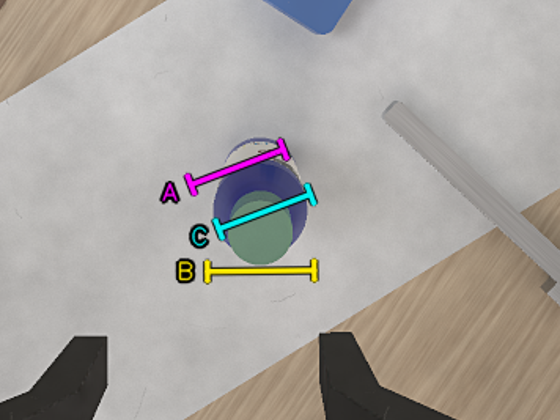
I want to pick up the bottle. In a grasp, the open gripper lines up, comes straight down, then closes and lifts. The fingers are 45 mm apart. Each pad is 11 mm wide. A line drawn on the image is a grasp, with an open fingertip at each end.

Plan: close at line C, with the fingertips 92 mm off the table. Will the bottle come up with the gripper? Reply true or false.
true
